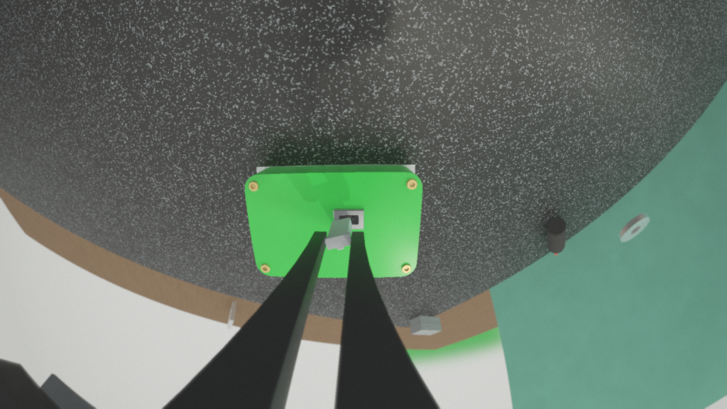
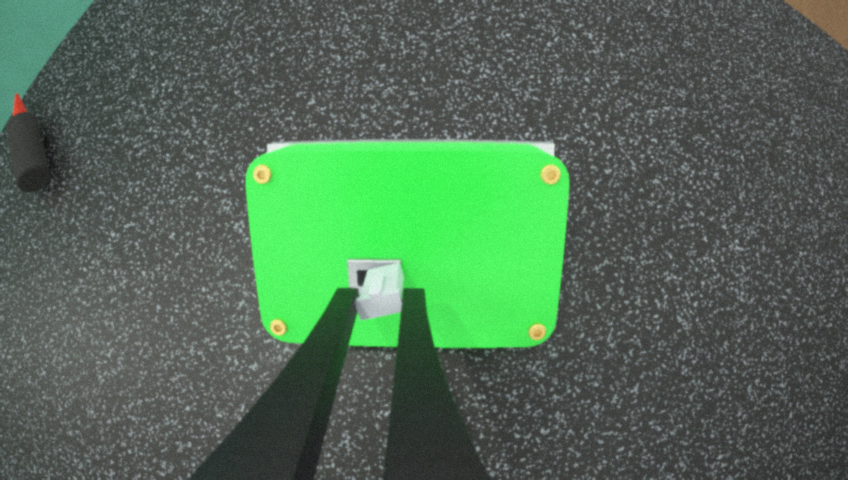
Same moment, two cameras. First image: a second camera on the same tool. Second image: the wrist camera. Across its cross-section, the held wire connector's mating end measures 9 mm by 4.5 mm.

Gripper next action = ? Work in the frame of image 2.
Turn the held wire connector 14° clockwise, as seen from its back end. Shift the held wire connector 2.6 mm to the left and 2.5 mm away from the viewer. Then slide it straight in.

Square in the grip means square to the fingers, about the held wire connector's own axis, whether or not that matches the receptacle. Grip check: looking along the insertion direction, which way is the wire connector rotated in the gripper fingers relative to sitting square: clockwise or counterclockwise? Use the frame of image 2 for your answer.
Counterclockwise
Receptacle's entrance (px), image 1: (348,220)
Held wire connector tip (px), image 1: (342,223)
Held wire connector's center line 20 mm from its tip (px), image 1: (338,241)
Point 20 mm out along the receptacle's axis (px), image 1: (347,237)
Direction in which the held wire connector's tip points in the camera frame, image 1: [0.00, -0.30, 0.95]
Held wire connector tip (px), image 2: (385,273)
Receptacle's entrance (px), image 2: (374,278)
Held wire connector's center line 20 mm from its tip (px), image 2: (379,305)
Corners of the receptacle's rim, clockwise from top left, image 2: (356,269), (391,270), (391,286), (357,286)
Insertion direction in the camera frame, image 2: [0.03, -0.30, 0.95]
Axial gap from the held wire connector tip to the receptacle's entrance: 0.3 mm
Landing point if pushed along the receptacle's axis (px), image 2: (385,273)
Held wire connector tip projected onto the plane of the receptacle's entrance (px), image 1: (342,223)

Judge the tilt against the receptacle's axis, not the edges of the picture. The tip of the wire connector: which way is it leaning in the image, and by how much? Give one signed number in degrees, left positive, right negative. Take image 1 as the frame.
-2°

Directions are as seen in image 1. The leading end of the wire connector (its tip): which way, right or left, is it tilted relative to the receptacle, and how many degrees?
Right, 2°
